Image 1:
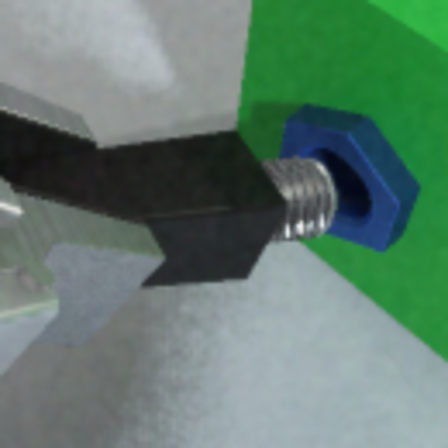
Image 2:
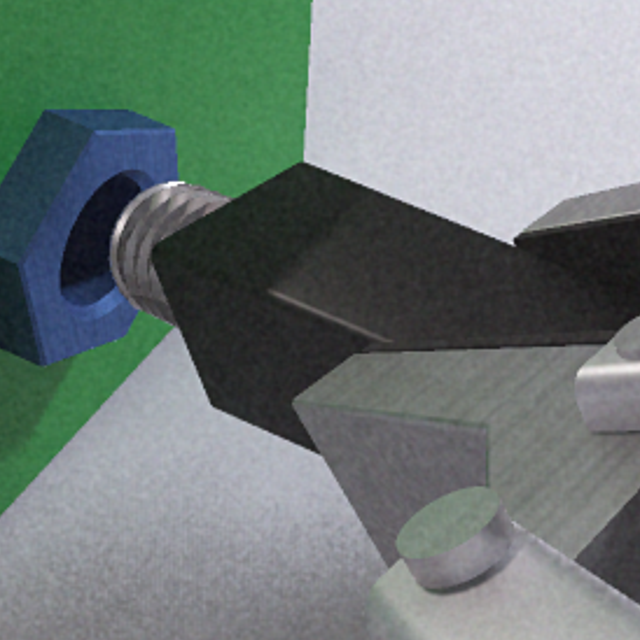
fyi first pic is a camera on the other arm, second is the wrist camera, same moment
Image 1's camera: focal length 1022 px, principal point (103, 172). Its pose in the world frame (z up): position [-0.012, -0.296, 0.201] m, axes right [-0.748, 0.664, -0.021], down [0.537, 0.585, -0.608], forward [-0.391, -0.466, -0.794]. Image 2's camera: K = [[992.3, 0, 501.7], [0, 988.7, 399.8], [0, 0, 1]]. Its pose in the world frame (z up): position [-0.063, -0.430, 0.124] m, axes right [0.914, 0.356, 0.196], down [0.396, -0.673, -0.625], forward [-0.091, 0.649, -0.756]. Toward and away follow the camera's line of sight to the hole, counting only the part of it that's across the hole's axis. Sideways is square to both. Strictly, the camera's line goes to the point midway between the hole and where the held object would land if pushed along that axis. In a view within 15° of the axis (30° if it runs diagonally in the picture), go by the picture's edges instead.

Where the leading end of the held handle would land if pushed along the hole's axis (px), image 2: (109, 222)
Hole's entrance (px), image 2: (112, 246)
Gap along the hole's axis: 7.8 mm
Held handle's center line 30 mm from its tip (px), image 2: (345, 322)
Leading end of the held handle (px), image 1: (310, 197)
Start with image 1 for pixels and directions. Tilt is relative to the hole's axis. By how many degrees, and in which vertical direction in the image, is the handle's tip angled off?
25° down
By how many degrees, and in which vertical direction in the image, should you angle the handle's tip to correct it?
25° up
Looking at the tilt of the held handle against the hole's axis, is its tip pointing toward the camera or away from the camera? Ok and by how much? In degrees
Away, 14 deg
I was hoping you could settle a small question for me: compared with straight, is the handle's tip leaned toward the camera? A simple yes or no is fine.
No
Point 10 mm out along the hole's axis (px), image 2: (187, 278)
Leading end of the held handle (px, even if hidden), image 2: (169, 247)
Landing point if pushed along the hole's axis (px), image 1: (336, 175)
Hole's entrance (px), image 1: (333, 186)
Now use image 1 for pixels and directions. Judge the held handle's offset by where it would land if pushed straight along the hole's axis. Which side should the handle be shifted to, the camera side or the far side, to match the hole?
The far side, 3.5 mm.
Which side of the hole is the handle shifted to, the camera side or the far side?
The camera side, 3.5 mm.
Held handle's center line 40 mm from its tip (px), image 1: (131, 216)
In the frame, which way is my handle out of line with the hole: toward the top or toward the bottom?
top
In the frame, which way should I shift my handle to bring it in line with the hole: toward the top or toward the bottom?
bottom
